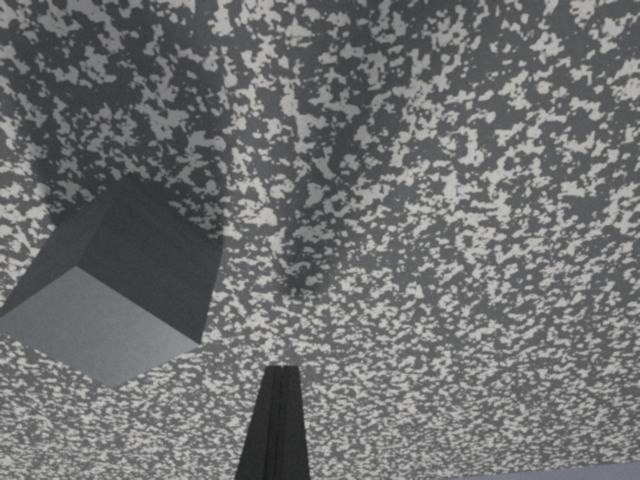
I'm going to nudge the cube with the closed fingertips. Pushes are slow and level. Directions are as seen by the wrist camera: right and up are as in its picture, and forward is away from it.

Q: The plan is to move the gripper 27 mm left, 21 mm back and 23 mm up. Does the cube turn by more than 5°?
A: No.

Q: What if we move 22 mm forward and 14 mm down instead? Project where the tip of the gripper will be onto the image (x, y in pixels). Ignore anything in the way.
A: (288, 391)
